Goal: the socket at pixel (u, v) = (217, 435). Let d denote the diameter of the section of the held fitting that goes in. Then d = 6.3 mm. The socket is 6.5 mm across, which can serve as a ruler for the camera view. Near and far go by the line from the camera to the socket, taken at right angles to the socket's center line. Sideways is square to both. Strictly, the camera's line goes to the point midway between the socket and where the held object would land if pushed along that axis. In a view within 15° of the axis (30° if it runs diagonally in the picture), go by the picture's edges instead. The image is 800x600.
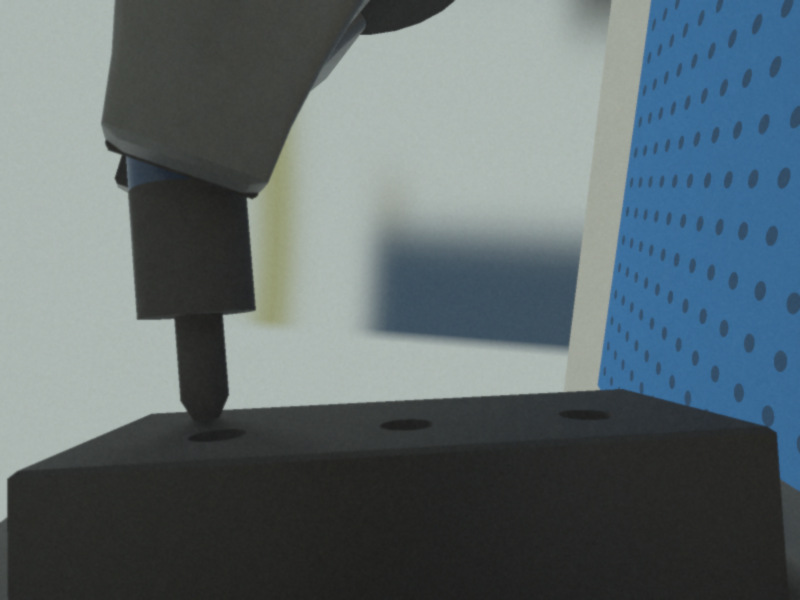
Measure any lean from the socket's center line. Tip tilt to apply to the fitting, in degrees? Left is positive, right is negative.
+3°
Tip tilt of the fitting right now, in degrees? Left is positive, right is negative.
-3°
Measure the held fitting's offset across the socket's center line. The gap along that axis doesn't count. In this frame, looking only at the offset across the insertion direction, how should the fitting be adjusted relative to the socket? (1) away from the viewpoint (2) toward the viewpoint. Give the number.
2
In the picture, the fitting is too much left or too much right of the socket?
Too much left
